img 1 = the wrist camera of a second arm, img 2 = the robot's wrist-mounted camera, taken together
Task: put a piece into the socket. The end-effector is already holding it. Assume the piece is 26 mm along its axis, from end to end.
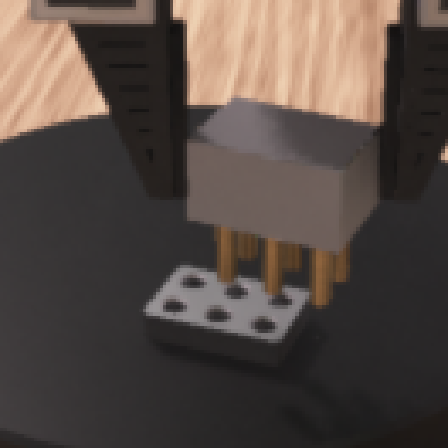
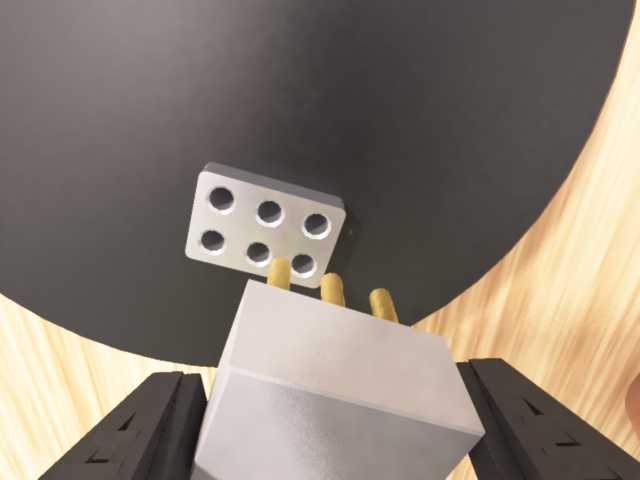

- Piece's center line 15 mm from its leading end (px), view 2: [325, 376]
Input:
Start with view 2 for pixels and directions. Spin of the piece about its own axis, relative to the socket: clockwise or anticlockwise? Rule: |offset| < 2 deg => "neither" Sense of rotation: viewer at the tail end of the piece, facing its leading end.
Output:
Clockwise
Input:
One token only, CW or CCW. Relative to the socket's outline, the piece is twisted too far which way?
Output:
CW
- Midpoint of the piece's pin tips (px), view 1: [282, 277]
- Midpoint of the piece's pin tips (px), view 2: [321, 302]
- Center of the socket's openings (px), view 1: [227, 302]
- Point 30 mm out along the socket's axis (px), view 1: [226, 141]
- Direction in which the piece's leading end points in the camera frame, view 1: [-0.01, 0.85, 0.53]
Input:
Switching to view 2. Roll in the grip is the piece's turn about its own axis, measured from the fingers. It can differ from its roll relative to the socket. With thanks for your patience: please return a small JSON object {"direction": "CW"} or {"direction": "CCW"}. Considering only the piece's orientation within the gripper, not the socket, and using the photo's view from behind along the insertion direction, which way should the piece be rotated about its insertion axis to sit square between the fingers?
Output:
{"direction": "CCW"}
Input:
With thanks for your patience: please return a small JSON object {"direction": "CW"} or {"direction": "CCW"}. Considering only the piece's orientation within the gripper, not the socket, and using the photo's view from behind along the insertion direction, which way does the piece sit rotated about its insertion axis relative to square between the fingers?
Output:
{"direction": "CW"}
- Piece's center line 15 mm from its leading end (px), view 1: [284, 194]
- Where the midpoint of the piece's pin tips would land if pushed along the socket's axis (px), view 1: [282, 327]
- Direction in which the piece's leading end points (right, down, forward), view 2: [0.00, -0.47, 0.88]
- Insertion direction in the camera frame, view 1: [-0.01, 0.85, 0.53]
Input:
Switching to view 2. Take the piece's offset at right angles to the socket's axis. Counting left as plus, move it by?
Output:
10.0 mm
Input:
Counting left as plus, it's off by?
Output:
-10.0 mm
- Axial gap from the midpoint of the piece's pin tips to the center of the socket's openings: 9.7 mm
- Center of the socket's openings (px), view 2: [263, 234]
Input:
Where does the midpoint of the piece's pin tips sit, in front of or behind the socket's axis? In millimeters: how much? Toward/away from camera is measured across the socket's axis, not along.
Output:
Behind, 6.2 mm
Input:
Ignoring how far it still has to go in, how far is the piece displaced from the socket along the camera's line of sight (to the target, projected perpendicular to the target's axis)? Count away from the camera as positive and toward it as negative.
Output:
+6.2 mm
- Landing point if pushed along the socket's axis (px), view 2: [319, 269]
